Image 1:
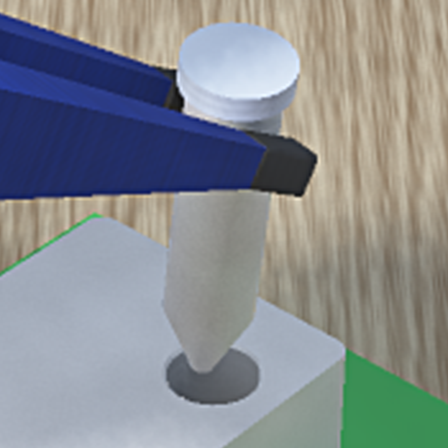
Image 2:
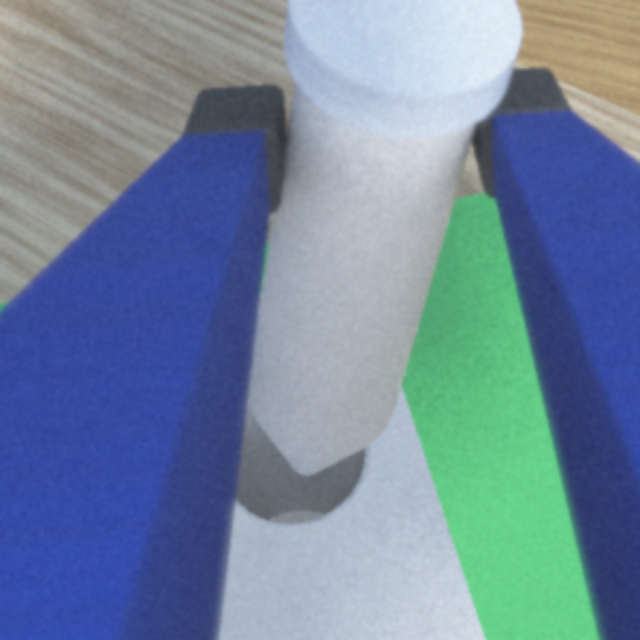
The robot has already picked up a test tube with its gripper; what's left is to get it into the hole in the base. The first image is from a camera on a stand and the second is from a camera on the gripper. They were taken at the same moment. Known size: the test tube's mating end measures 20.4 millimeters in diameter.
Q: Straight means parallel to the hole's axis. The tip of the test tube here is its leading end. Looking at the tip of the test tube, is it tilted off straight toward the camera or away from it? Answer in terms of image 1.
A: Away

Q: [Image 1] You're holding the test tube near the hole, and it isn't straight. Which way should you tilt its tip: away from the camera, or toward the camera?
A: toward

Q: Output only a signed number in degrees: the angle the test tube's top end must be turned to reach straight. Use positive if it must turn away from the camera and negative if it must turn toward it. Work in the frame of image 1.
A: 6.1

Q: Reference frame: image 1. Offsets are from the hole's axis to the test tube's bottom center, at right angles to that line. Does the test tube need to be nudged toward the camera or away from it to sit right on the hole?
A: Away from it

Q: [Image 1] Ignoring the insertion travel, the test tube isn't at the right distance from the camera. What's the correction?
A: Move it farther from the camera.

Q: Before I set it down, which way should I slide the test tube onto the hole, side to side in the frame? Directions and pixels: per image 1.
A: Right

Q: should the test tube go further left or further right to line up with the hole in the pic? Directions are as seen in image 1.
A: further right

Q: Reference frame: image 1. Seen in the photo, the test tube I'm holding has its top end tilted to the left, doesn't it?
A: No

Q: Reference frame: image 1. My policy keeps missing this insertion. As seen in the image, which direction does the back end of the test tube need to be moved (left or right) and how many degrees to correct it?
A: Left, 4.3 degrees
